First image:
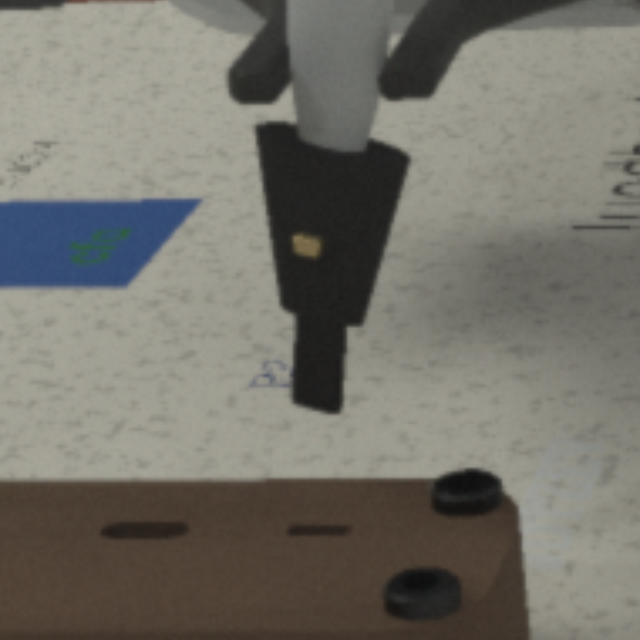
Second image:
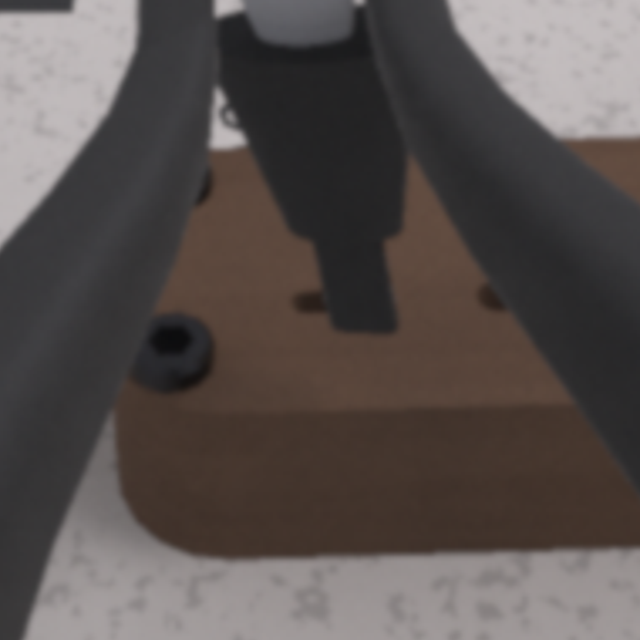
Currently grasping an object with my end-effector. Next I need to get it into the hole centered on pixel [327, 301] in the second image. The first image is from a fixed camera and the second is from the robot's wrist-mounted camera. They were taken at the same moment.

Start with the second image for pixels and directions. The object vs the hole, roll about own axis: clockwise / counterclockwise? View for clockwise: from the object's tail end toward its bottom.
clockwise
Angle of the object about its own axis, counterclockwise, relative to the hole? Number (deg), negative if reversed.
-16
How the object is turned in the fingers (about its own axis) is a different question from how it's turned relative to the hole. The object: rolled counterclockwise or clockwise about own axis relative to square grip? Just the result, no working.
clockwise
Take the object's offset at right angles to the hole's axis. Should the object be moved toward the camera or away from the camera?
away from the camera
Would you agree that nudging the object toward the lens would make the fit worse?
Yes
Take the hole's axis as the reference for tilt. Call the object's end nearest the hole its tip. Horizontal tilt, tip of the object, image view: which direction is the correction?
Left
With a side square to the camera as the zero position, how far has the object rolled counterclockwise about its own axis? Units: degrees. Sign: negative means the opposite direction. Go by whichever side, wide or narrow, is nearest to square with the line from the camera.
-19
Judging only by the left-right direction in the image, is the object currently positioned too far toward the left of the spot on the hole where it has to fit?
No
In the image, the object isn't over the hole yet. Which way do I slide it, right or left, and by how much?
Left, 2.9 mm
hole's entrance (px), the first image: (318, 529)
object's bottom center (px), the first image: (316, 406)
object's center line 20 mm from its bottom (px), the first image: (328, 208)
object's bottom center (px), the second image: (365, 325)
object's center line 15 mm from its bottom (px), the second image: (332, 165)
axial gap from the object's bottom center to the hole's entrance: 7.7 mm
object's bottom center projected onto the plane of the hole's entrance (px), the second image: (364, 403)
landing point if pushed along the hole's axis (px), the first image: (325, 481)
